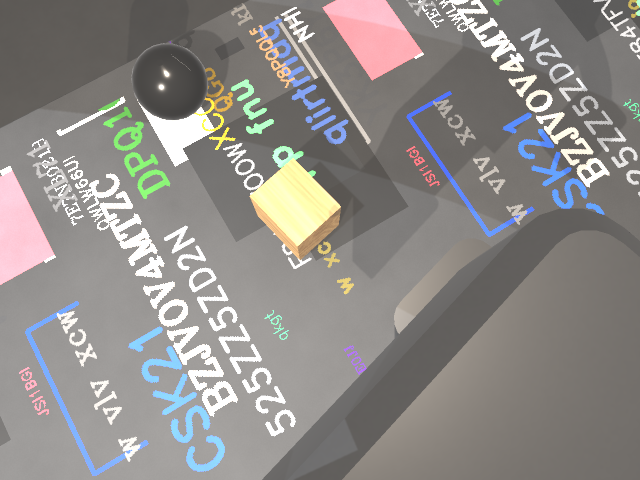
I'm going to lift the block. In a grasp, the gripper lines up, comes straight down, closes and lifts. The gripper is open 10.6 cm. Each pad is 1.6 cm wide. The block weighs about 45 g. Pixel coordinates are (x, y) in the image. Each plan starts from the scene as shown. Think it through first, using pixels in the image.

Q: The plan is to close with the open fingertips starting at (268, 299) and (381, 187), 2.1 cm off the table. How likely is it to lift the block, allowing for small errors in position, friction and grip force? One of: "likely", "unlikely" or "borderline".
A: Way in: clear.
The fingers overlap it by 2.5 cm from their tips.
Width at the pads: 3.6 cm
Once gripped, the pads press on it head-on.
Weight: about 45 g
Center of mass: (296, 211), 2.2 cm horizontally from the middle of where it's gripped
The pads can hold that.
Answer: likely

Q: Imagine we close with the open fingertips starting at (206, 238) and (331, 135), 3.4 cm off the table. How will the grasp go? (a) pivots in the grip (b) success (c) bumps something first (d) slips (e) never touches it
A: Way in: clear.
The fingers overlap it by 1.3 cm from their tips.
Width at the pads: 3.6 cm
Once gripped, the pads press on it head-on.
Weight: about 45 g
Center of mass: (296, 211), 2.0 cm horizontally from the middle of where it's gripped
The pads can hold that.
Answer: b

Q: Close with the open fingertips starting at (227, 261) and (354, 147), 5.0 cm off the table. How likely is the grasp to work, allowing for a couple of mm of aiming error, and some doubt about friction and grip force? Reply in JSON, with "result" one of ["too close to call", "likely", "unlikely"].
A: Way in: clear.
Between the pads: nothing. They close 0.3 cm short of it.
Answer: {"result": "unlikely"}
